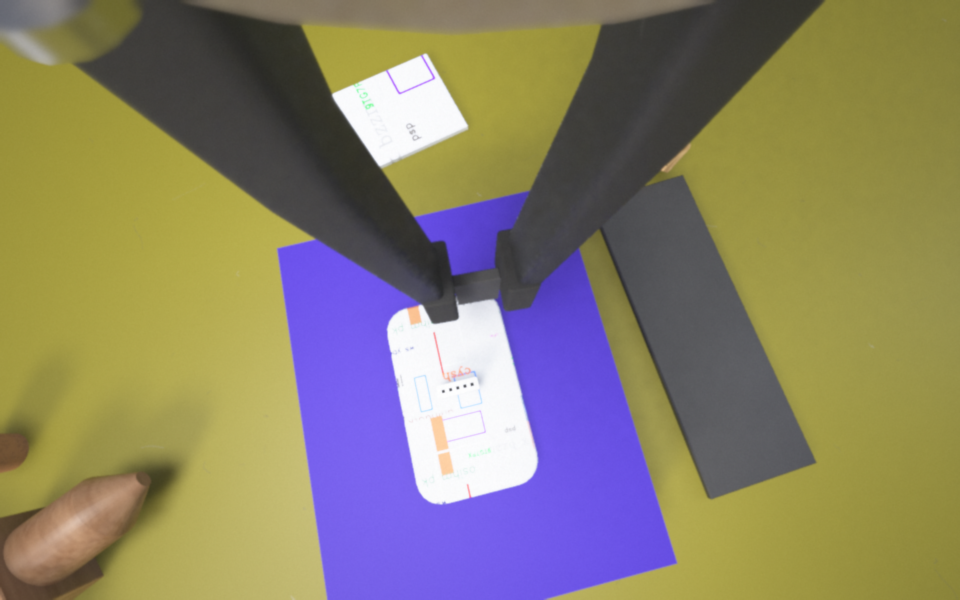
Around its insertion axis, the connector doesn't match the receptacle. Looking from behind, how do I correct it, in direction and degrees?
Counter-clockwise by 3°
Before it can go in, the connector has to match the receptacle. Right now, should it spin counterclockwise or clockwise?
counterclockwise
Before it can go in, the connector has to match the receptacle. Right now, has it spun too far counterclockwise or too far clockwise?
clockwise
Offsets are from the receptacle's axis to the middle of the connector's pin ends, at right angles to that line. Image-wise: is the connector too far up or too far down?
Too far up
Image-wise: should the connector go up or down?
Down
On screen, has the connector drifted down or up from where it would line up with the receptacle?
Up
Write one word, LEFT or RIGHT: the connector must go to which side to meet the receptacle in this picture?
LEFT
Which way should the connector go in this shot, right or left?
It should go left.
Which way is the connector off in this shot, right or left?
It's off to the right.
